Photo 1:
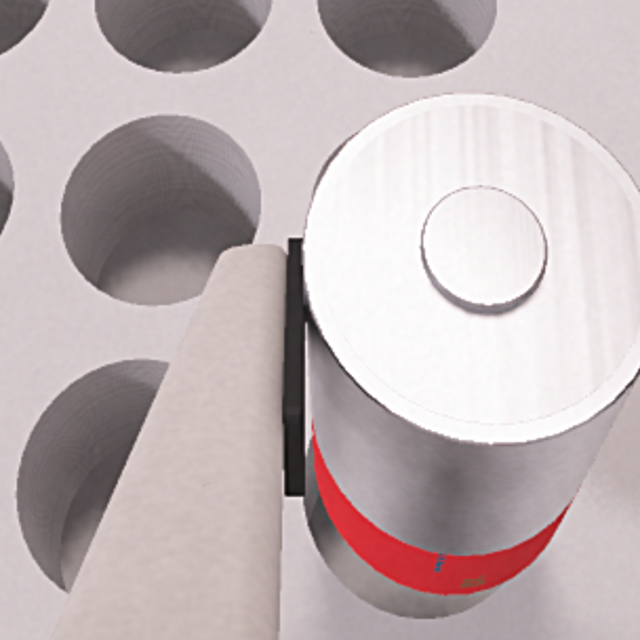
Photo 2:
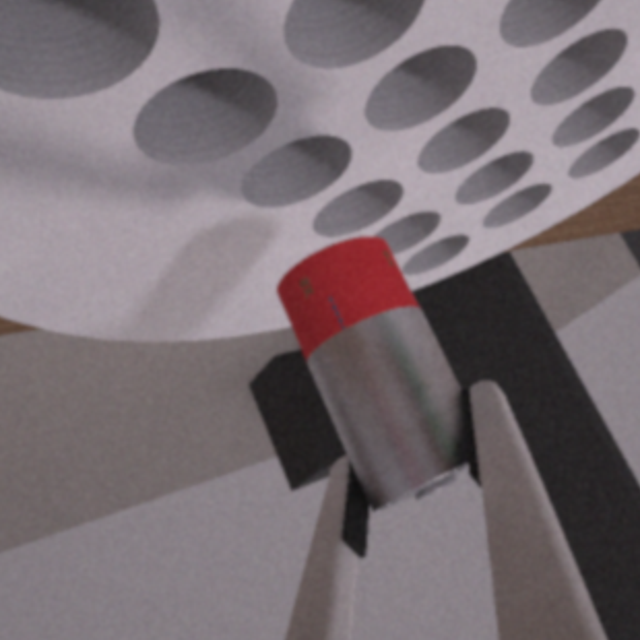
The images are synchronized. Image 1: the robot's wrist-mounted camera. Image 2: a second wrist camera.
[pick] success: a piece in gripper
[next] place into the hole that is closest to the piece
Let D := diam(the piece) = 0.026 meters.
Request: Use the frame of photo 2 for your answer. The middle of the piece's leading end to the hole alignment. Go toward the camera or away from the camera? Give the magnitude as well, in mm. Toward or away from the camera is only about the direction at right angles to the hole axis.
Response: 2.2 mm away
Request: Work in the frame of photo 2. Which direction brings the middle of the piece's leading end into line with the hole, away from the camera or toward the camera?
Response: Away
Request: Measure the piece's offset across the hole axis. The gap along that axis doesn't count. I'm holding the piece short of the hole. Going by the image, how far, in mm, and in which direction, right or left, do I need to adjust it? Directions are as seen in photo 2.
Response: 2.0 mm, right
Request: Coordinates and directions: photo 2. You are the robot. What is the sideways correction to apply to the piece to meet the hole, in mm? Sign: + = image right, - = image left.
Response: +2.0 mm
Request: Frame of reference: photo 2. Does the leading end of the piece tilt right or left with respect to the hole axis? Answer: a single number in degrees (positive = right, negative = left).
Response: 0
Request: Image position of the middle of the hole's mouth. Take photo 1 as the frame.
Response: (417, 485)
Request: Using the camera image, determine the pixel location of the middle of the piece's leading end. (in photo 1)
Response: (441, 448)
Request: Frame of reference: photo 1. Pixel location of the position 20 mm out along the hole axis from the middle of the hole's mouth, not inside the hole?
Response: (426, 435)
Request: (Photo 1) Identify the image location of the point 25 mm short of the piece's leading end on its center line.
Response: (458, 366)
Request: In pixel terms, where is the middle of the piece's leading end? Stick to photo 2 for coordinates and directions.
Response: (332, 268)
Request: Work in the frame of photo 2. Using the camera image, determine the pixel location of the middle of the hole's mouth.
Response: (297, 173)
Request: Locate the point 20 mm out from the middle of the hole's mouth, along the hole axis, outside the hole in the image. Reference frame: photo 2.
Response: (332, 246)
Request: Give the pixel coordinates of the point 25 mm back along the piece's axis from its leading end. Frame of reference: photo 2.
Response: (381, 371)
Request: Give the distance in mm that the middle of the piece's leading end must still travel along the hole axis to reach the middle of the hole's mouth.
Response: 25.5 mm
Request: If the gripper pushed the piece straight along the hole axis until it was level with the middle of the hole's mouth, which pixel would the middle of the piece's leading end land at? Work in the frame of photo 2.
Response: (288, 172)
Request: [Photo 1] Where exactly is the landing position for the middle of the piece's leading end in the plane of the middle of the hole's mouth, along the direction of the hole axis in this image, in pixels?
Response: (428, 511)
